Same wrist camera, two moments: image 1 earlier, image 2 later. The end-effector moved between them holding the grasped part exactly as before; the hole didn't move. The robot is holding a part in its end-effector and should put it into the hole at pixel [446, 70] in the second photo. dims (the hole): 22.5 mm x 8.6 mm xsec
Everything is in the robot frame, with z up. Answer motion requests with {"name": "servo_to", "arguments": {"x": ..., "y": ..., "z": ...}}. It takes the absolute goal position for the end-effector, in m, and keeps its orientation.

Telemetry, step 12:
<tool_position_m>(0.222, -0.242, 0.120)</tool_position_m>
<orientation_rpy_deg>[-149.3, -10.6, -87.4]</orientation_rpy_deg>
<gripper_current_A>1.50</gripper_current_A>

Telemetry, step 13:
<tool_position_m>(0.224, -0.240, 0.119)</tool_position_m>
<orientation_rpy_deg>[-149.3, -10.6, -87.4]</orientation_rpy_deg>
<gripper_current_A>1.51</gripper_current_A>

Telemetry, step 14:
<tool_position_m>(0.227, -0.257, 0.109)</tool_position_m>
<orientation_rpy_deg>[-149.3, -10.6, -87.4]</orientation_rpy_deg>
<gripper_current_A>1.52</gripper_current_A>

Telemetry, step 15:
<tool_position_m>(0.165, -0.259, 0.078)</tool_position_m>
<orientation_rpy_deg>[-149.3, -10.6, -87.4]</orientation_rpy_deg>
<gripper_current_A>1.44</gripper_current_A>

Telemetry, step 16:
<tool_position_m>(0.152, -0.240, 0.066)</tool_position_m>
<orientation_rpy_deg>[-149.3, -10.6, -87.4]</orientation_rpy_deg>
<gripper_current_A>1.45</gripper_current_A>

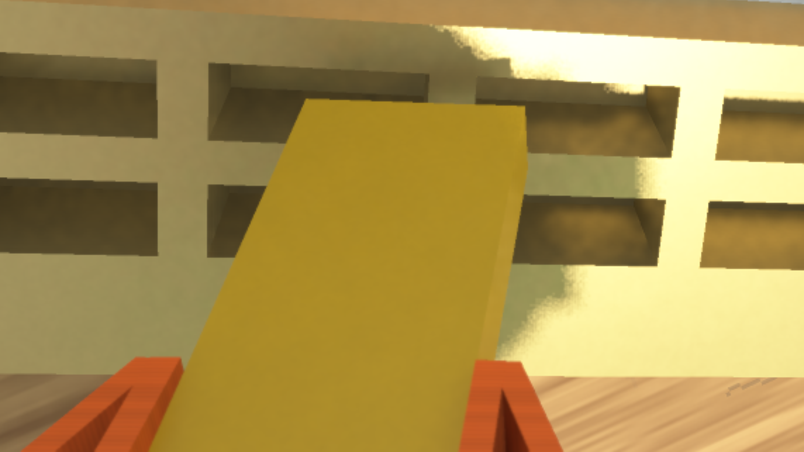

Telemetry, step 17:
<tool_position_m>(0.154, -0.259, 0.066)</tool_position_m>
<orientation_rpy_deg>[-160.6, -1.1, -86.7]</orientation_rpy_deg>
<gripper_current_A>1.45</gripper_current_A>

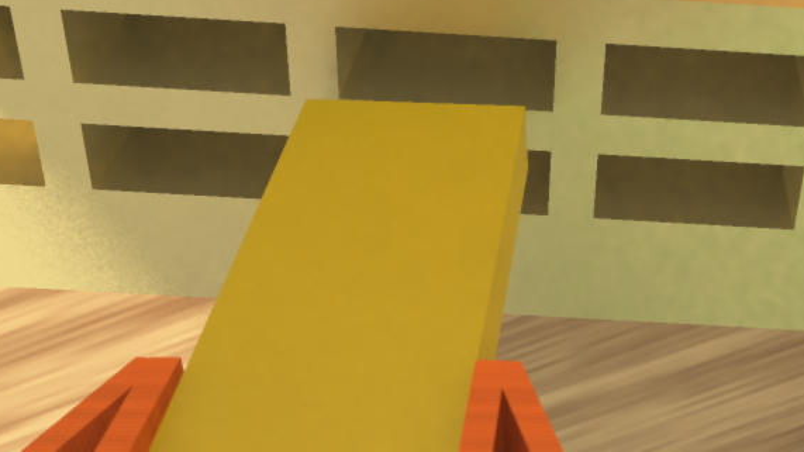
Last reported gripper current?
1.45 A

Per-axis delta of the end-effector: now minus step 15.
(-0.011, 0.000, -0.012)

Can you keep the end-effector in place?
{"name": "servo_to", "arguments": {"x": 0.154, "y": -0.259, "z": 0.066}}
